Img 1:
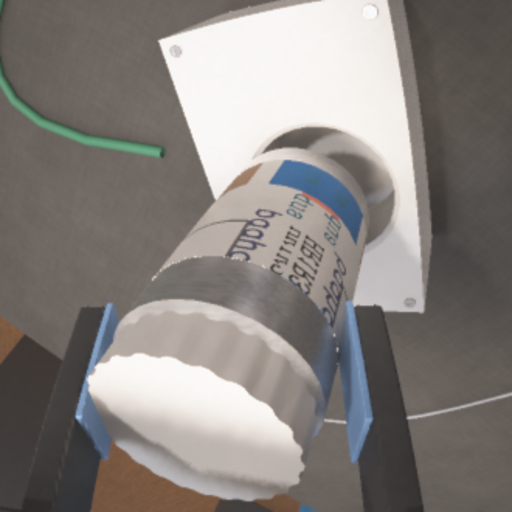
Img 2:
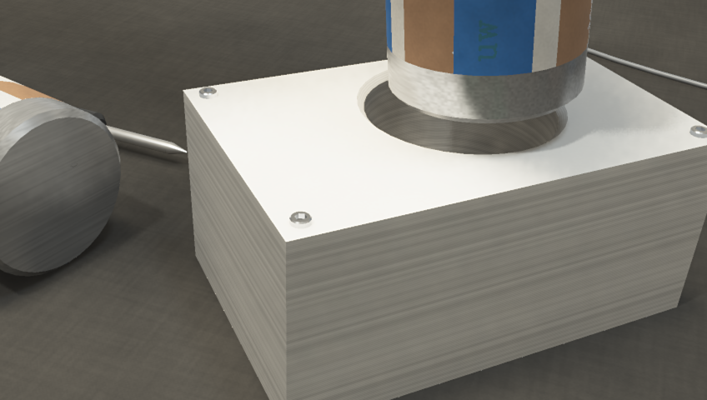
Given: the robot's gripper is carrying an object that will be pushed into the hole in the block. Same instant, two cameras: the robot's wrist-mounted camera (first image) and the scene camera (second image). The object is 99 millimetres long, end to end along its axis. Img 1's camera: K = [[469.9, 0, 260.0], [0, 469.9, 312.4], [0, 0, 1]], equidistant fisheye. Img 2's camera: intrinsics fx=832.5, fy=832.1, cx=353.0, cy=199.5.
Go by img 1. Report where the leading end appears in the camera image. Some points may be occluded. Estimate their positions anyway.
(298, 212)

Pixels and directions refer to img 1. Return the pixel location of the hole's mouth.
(321, 196)

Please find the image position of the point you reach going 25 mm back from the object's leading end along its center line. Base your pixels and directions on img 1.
(281, 248)

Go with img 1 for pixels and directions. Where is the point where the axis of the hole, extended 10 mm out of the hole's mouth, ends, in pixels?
(314, 210)

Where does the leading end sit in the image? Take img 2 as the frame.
(484, 85)

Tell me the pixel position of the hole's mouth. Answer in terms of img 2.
(461, 103)

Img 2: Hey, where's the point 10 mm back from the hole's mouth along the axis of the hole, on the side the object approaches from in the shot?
(465, 69)

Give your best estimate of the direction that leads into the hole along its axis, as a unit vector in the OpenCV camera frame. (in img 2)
[-0.04, 0.84, 0.53]

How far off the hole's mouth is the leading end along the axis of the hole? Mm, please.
8.1 mm

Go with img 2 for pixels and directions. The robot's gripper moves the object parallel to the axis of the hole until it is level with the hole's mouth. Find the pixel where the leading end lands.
(480, 112)

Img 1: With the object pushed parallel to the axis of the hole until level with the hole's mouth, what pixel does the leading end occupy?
(304, 201)

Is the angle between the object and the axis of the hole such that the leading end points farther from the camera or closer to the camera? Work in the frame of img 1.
farther

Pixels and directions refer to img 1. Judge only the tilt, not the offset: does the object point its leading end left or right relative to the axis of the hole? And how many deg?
1.0 deg left

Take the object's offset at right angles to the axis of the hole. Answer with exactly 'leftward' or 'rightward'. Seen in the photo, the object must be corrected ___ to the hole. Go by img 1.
rightward

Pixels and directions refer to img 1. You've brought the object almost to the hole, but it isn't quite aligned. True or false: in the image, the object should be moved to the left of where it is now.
False

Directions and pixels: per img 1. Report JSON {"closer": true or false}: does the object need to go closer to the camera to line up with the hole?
{"closer": true}
